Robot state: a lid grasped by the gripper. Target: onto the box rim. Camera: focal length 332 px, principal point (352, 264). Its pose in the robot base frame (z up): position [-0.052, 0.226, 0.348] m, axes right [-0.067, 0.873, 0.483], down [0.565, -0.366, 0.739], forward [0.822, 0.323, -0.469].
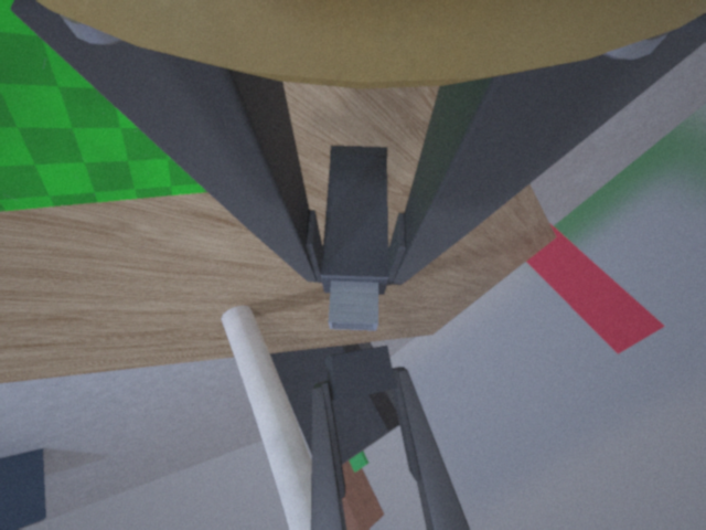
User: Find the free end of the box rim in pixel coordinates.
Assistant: (353, 326)

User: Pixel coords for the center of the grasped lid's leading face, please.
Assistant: (355, 351)

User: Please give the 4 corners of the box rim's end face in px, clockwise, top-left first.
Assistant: (328, 321), (378, 323), (376, 330), (329, 329)

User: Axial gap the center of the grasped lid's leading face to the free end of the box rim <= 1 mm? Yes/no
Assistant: No

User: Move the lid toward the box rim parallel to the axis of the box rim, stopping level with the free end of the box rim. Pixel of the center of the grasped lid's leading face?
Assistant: (355, 335)

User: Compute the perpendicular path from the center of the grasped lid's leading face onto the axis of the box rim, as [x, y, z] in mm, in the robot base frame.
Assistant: [-13.0, -2.6, 0.9]

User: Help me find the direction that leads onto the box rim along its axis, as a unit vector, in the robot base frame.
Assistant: [-0.16, 0.50, -0.85]

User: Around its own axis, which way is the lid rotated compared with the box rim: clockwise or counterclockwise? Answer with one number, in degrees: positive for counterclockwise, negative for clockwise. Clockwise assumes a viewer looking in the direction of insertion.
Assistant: -12

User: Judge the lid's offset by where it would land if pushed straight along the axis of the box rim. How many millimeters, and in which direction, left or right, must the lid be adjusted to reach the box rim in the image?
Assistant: 1 mm, left

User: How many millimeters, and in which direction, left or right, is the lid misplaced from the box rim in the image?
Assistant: 1 mm, right

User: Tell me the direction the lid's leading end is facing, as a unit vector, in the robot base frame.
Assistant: [-0.28, 0.28, -0.92]

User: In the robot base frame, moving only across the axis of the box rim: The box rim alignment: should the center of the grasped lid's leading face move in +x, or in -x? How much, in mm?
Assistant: 13 mm -x

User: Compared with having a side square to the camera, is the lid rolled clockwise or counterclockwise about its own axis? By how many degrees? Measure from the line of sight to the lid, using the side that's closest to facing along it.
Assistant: 14° clockwise

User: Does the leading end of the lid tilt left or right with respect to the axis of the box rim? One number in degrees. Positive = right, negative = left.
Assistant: -12

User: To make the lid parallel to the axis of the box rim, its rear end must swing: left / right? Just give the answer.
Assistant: Left

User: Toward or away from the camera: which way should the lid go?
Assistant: Toward the camera

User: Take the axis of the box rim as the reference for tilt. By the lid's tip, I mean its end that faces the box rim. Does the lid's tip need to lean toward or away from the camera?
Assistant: It needs to lean away from the camera.

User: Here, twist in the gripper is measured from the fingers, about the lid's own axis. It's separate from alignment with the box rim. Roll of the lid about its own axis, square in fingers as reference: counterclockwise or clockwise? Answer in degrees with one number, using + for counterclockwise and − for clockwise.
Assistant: -12

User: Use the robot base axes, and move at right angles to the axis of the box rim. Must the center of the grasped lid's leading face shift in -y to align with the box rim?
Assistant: Yes

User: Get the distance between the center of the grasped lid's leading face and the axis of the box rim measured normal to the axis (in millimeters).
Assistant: 13

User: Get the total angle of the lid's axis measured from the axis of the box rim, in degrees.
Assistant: 15
